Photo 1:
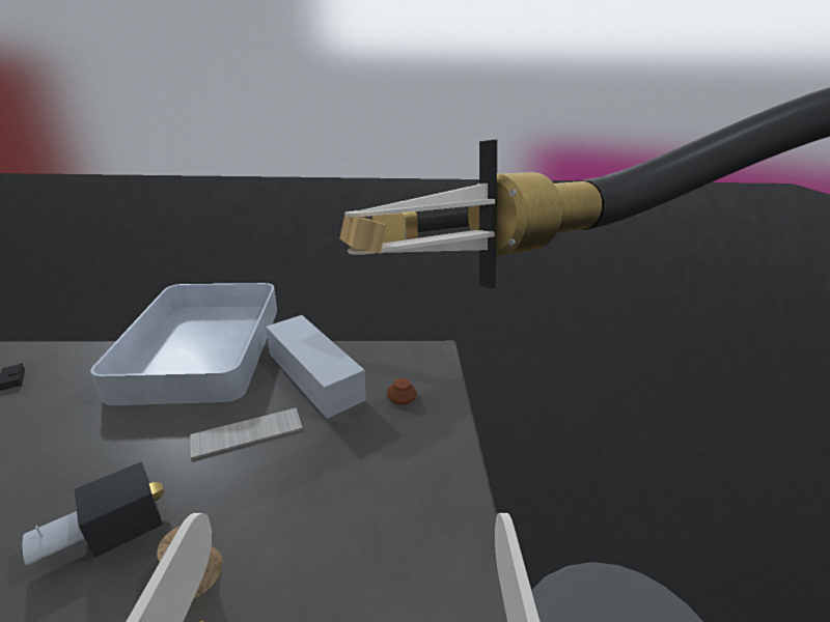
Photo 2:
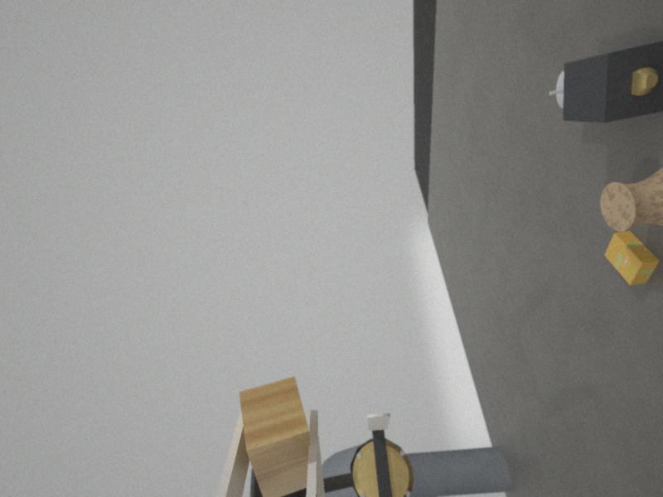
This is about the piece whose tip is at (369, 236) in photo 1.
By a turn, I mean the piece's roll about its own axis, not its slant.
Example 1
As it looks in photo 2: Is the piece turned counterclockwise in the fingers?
yes

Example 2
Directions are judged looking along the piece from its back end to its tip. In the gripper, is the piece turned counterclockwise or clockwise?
counterclockwise

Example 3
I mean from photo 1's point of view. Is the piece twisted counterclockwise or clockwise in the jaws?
clockwise
